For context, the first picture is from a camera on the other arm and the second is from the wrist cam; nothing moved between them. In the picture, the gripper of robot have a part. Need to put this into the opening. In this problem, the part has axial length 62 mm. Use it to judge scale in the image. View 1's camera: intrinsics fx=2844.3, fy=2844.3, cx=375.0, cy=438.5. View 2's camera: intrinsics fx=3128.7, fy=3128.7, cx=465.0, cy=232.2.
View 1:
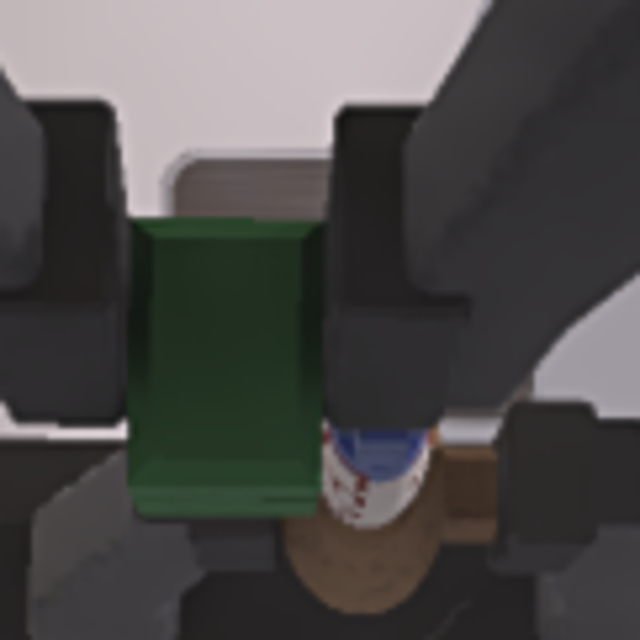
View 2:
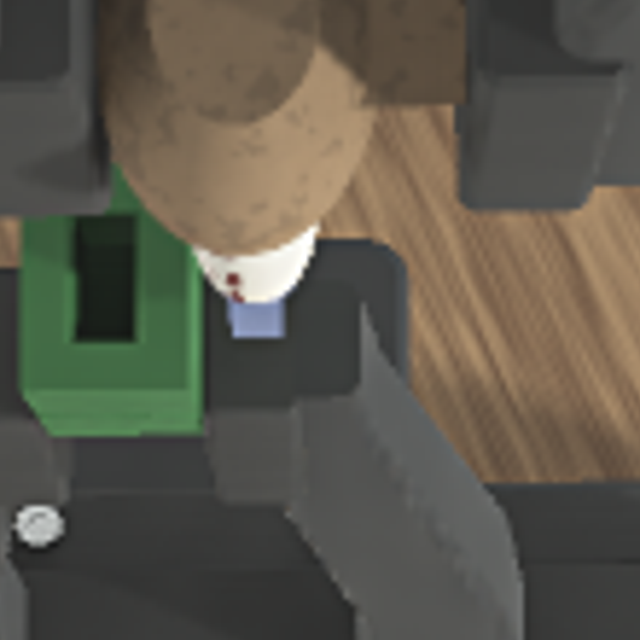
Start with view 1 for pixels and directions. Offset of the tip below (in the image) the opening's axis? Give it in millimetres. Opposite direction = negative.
-0.8

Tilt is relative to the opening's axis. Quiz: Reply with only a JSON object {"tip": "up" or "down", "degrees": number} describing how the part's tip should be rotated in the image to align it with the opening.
{"tip": "down", "degrees": 2}

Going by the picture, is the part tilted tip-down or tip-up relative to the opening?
tip-up

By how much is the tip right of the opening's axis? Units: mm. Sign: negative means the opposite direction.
10.7

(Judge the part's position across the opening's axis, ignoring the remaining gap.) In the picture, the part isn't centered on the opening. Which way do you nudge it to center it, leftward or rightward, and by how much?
Leftward, 10.7 mm
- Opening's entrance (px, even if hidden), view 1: [228, 396]
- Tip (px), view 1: [385, 387]
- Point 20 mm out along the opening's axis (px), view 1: [229, 428]
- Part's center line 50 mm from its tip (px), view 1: [363, 482]
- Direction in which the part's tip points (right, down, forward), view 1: [0.03, -0.14, -0.99]
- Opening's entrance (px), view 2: [104, 276]
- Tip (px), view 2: [257, 282]
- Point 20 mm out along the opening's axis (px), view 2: [80, 217]
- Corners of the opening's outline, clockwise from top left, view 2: [73, 214], [136, 213], [136, 337], [73, 338]
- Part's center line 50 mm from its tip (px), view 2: [240, 73]
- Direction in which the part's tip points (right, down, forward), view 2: [-0.05, 0.24, 0.97]
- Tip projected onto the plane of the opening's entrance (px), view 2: [258, 285]
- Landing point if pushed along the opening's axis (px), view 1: [386, 385]

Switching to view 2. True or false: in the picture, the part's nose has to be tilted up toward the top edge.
True

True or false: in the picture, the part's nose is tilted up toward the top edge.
False
